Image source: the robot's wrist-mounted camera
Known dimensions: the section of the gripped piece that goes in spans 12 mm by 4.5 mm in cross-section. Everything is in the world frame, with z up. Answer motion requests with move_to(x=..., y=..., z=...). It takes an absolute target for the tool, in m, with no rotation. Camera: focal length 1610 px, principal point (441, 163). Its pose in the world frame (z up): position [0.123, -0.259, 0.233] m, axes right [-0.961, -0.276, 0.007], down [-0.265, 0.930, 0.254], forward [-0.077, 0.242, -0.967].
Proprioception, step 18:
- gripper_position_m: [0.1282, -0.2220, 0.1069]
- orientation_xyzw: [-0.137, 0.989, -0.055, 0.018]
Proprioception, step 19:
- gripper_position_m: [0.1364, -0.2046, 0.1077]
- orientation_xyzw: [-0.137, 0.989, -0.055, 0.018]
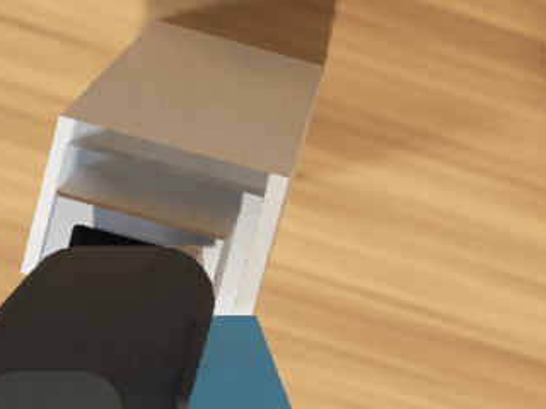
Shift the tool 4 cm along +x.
move_to(x=0.1764, y=-0.2046, z=0.1077)
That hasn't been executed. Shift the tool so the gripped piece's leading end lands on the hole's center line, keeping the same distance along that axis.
move_to(x=0.1381, y=-0.2036, z=0.1078)
